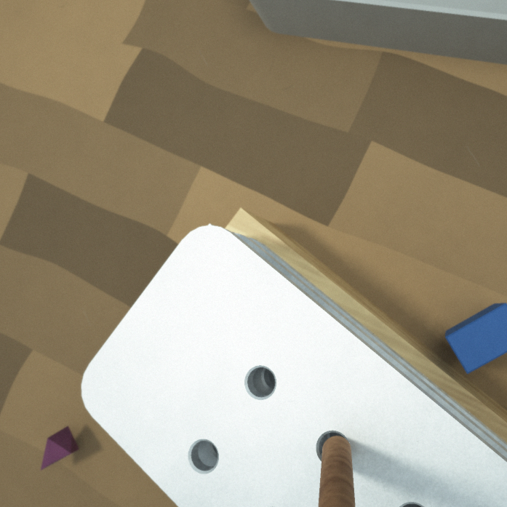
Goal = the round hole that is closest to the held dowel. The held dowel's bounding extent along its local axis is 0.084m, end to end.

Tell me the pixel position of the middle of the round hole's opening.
(333, 448)
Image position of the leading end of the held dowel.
(336, 450)
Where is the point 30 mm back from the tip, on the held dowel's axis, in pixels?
(336, 492)
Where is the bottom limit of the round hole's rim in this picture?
(333, 464)
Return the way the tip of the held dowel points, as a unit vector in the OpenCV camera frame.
[0.00, 0.00, 1.00]
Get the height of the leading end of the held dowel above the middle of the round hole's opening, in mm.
1.3 mm
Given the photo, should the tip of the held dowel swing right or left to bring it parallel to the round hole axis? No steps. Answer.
Right
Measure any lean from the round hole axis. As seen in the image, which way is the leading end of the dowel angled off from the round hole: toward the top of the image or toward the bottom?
top
